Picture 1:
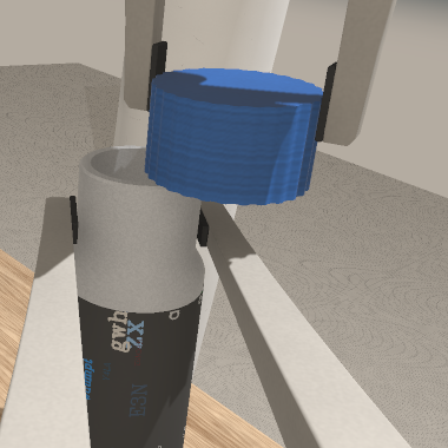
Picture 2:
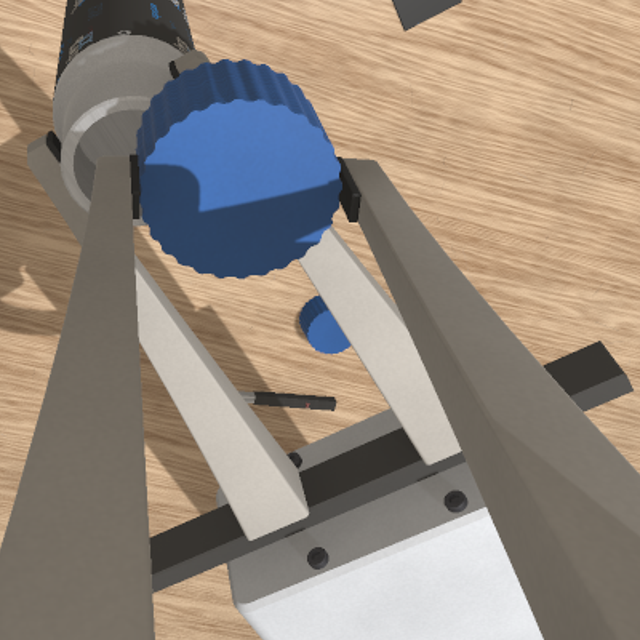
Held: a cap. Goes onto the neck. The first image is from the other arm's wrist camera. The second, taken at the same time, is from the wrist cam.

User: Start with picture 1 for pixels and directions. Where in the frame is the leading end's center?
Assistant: [224, 174]
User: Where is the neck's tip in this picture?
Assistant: [141, 164]
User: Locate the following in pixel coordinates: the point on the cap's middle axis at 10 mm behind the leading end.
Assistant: [231, 128]
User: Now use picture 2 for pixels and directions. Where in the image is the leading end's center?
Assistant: [227, 145]
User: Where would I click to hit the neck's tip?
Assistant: [132, 164]
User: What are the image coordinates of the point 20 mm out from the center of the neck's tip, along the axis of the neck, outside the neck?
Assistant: [135, 217]
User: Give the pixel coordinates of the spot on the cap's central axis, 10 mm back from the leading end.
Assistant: [233, 169]
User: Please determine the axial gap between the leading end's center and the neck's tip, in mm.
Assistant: 0 mm
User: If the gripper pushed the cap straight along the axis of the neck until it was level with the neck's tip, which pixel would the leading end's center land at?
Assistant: [227, 144]
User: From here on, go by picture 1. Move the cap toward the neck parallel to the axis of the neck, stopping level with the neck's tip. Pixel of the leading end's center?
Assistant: [224, 175]
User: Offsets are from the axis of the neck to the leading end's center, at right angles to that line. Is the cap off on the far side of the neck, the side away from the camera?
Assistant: No
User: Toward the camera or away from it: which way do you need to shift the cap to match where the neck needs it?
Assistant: Away
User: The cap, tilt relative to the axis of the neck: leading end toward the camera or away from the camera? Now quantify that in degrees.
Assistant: 0°
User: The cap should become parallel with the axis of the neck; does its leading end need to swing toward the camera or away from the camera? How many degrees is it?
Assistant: 0°
